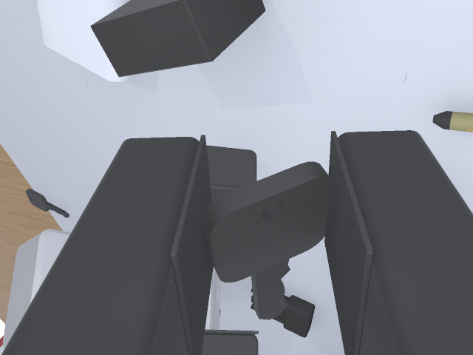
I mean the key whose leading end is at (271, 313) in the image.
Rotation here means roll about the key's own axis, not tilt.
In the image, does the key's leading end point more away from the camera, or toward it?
Away
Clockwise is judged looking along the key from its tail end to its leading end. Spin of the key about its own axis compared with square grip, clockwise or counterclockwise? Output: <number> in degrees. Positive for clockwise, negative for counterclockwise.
-25.7
